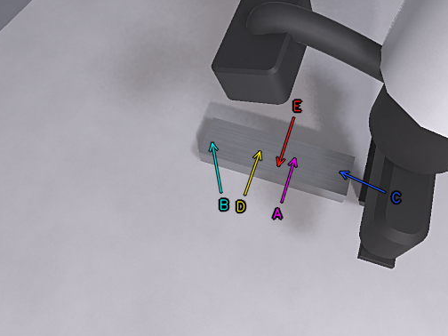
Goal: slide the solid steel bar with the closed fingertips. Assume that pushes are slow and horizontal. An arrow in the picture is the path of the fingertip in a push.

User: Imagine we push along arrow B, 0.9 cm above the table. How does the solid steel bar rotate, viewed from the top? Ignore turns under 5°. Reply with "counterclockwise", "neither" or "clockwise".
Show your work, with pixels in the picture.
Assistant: The push goes from (221, 192) to (212, 143).
In the picture, it goes mostly up.
The center of mass is at (275, 158).
The push's line passes left of the center of mass.
Pushing up, left of the center of mass, turns it clockwise.
Answer: clockwise
